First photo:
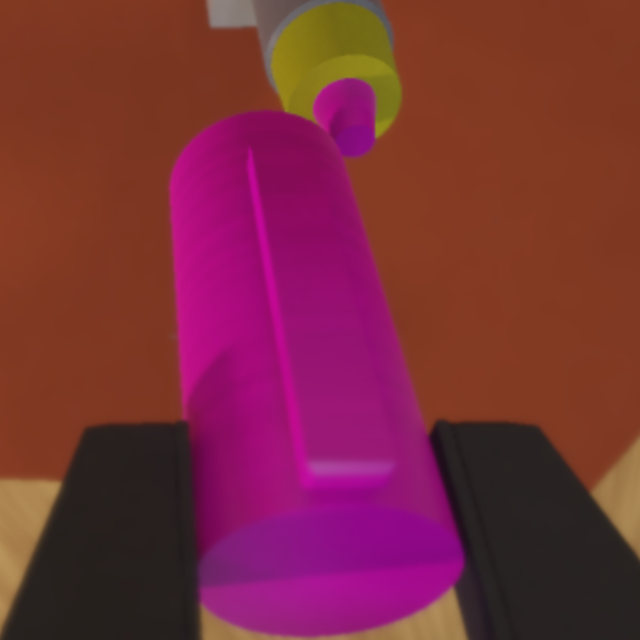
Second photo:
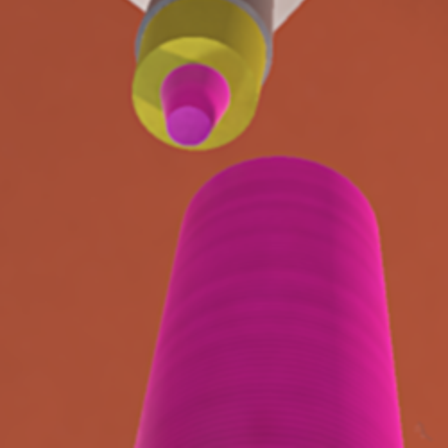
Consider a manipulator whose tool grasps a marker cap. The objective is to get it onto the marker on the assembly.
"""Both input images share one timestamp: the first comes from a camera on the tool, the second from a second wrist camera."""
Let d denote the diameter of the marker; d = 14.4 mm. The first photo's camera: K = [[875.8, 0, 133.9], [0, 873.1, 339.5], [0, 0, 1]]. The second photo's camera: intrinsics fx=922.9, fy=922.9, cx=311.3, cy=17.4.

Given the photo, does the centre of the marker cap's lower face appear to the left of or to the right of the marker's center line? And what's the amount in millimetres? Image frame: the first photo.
Left, 11.0 mm
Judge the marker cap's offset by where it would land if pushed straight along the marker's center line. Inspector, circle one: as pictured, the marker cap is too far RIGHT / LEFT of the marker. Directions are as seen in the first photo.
Left
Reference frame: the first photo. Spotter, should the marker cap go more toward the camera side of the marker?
No
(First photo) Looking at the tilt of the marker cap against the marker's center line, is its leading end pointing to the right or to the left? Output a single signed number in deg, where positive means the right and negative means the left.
-1
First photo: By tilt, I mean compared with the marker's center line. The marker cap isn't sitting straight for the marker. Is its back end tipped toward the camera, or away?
Toward
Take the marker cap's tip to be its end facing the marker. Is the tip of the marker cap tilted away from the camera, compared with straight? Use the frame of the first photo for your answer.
Yes
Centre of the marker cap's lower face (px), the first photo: (256, 185)
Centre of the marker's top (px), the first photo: (355, 141)
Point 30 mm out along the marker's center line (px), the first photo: (416, 345)
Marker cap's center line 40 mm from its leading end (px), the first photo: (314, 513)
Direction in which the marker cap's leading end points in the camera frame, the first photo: [-0.01, -0.72, 0.70]
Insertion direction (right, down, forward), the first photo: [-0.01, -0.75, 0.67]
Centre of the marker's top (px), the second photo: (188, 126)
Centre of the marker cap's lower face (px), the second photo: (279, 238)
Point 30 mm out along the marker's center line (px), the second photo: (144, 341)
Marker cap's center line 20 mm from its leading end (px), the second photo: (271, 408)
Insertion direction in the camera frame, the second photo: [-0.03, -0.36, 0.93]
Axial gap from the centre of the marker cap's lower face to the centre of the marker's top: 7.6 mm
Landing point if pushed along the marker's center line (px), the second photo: (280, 194)
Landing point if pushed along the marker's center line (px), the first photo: (249, 142)
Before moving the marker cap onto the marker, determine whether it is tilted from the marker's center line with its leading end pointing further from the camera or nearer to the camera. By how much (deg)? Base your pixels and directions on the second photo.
Nearer, 2°
